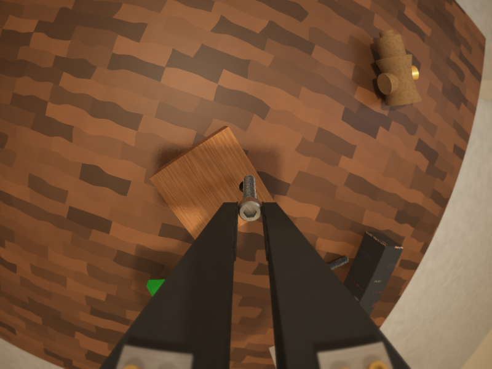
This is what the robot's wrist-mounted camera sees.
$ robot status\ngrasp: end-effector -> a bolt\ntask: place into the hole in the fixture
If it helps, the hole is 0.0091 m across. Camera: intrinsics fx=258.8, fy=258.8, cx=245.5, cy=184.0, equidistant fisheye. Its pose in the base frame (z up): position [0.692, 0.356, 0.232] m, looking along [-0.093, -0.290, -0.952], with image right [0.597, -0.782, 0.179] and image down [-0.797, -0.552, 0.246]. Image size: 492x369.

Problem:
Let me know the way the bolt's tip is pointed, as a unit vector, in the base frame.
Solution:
[0.25, -0.03, -0.97]

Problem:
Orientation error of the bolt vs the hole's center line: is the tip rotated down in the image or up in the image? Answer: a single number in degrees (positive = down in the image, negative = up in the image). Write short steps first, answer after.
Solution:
Tip at (249, 179)
30 mm back along its center line: (249, 201)
If it were straight, that would be at (259, 192)
The difference has a component of 9.0 px down in the image
At about 1.72 px/mm, that's 9.0 / 1.72 = 5.2 mm
Its tail end leans asin(5.2 / 30) = 10° that way, so its tip points up in the image
Answer: -10

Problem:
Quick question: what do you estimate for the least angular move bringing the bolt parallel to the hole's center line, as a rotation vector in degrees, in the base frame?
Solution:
[2, 14, 0]

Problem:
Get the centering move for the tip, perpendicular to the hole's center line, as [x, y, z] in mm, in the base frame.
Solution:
[-6.5, -4.4, 0.0]

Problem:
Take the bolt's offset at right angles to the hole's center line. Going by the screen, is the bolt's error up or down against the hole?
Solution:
The error is up on the screen.

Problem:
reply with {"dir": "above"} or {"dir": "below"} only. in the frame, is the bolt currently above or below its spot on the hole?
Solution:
{"dir": "above"}

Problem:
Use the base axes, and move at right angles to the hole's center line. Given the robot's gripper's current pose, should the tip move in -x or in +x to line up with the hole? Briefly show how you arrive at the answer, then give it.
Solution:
Move right ≈ -0.4 mm, along [0.61, -0.79, 0.00]
Move down in the image ≈ 7.8 mm, along [-0.79, -0.61, 0.00]
x: -0.4 × 0.61 + 7.8 × -0.79 = -6.4 mm
Answer: -x

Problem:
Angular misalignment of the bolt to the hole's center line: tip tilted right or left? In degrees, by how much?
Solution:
right, 10°

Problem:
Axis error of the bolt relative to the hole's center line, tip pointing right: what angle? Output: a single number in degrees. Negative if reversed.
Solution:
10
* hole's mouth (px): (245, 187)
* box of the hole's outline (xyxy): [239, 180, 251, 193]
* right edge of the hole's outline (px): (251, 186)
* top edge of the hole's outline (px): (245, 180)
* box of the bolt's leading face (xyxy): [243, 174, 254, 185]
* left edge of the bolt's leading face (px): (243, 179)
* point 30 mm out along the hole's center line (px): (254, 199)
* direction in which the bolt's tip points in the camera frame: [0.00, -0.41, 0.91]
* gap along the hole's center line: 11.1 mm
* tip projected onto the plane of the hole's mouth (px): (246, 176)
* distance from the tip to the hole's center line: 7.8 mm
